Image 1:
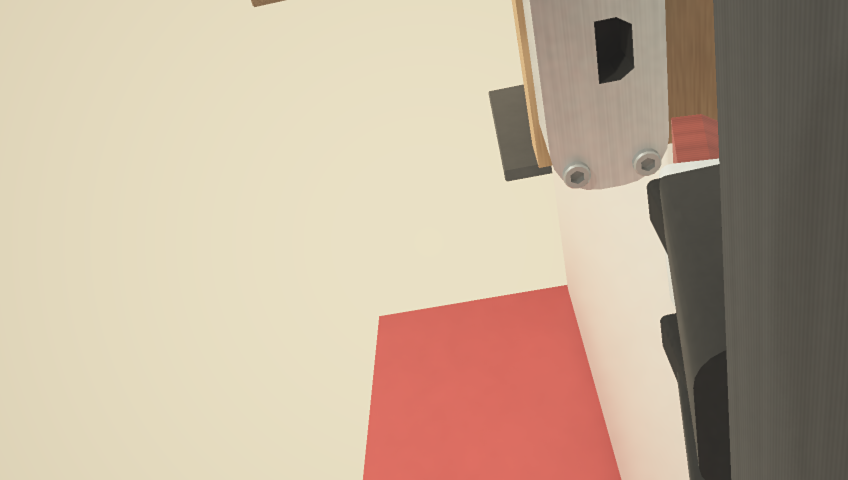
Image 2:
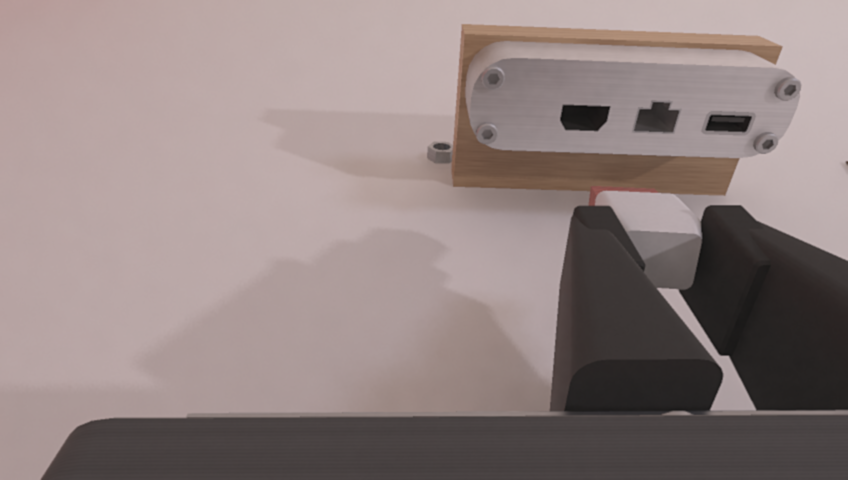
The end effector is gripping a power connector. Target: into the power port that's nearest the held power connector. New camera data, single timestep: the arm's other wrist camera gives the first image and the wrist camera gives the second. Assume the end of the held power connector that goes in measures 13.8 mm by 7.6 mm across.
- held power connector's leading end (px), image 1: [696, 149]
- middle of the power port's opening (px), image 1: [614, 50]
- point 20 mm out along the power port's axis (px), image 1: [637, 83]
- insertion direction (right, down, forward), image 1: [0.00, -0.55, 0.84]
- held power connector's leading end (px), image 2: [619, 202]
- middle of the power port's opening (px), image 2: [583, 118]
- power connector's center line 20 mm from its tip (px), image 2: [640, 234]
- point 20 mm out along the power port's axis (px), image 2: [603, 145]
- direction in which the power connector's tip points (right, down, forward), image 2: [0.13, -0.36, 0.92]
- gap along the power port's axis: 0.0449 m
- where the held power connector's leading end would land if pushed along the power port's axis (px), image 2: [573, 128]
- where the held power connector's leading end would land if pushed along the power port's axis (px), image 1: [631, 57]
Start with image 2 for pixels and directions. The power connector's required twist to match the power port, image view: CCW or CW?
CW
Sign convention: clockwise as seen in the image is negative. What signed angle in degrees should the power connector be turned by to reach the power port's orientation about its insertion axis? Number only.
-2.3
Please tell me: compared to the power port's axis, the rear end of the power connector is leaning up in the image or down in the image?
up
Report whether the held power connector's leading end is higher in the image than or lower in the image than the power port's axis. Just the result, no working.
lower
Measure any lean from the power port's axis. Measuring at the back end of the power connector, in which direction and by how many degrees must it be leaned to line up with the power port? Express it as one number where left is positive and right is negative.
-7.8°
